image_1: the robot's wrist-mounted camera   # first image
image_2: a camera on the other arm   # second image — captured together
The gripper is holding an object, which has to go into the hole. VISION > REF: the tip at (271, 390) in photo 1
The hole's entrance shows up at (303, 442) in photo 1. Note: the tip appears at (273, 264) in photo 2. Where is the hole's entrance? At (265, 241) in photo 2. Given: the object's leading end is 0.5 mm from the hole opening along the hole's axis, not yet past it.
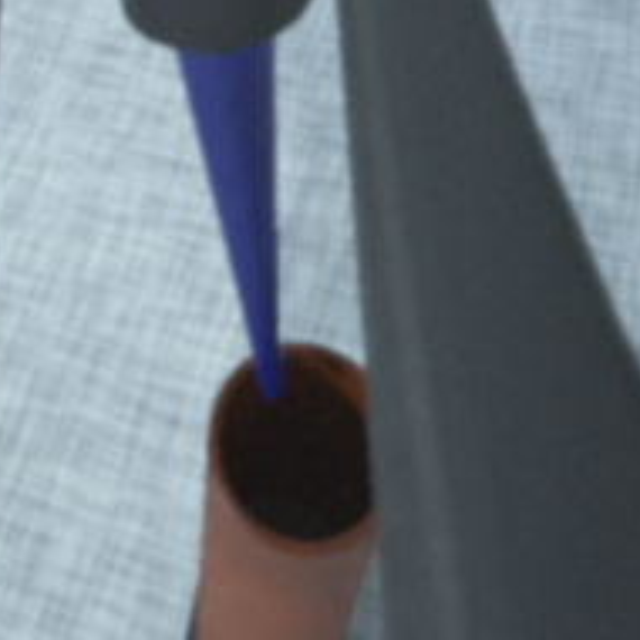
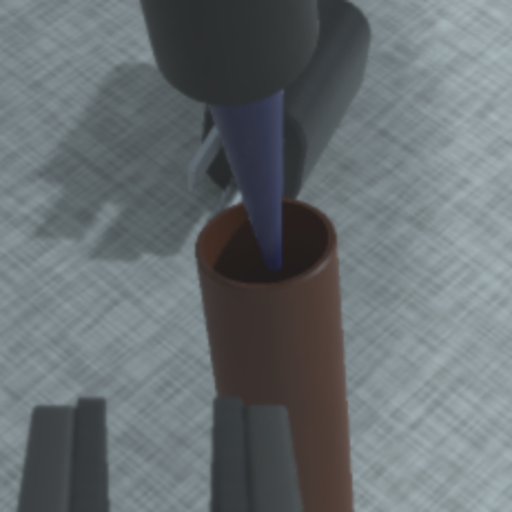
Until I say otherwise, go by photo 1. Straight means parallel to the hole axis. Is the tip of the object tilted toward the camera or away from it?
toward
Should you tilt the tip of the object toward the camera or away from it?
away
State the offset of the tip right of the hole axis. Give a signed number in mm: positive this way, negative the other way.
-4.3
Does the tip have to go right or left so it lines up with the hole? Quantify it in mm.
4.3 mm right
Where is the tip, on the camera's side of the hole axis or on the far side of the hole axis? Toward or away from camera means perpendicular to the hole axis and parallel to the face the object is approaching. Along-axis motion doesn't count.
far side
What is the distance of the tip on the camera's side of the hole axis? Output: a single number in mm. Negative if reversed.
-4.0
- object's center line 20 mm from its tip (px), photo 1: (253, 254)
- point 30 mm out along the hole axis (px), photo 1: (325, 333)
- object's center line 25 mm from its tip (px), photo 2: (258, 171)
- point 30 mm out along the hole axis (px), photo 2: (246, 63)
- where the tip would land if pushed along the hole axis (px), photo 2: (274, 267)
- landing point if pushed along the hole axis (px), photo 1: (270, 392)
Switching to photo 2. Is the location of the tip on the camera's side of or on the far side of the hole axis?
camera's side
